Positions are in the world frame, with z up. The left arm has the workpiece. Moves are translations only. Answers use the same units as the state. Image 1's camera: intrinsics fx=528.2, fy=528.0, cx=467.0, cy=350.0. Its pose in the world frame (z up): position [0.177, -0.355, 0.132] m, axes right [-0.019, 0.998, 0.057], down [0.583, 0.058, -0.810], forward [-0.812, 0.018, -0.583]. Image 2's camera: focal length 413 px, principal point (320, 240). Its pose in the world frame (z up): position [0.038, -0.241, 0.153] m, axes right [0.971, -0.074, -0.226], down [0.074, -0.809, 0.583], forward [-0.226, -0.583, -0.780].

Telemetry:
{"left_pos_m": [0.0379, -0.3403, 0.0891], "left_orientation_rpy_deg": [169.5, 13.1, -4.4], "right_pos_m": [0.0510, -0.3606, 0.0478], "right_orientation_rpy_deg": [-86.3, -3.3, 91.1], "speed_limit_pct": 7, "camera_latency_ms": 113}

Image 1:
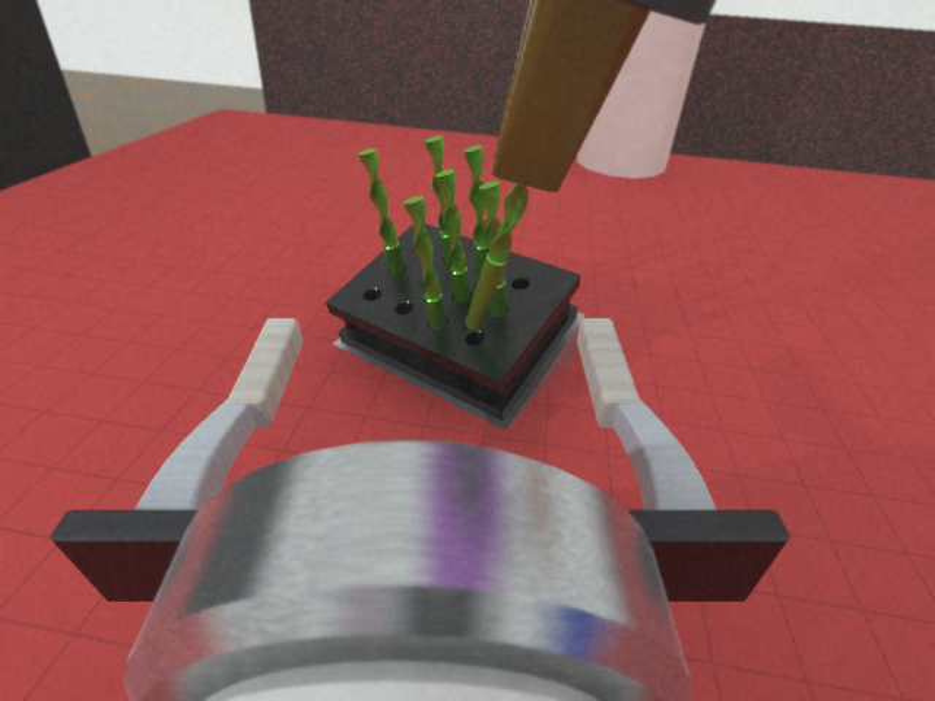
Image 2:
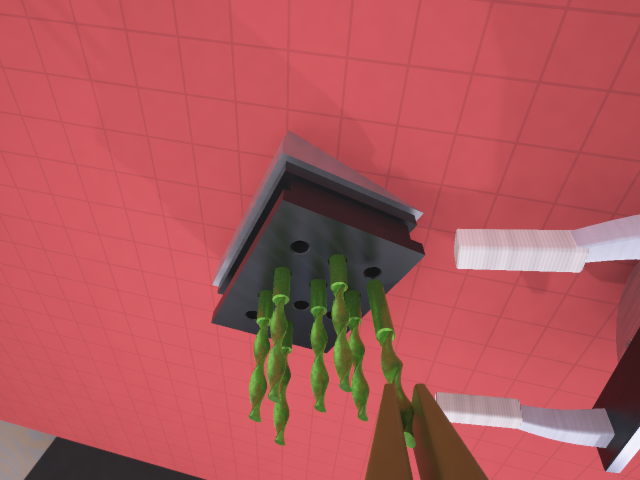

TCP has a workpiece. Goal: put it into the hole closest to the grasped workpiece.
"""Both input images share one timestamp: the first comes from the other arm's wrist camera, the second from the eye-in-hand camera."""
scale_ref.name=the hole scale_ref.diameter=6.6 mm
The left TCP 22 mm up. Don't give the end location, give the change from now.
[0.0000, 0.0000, 0.0220]
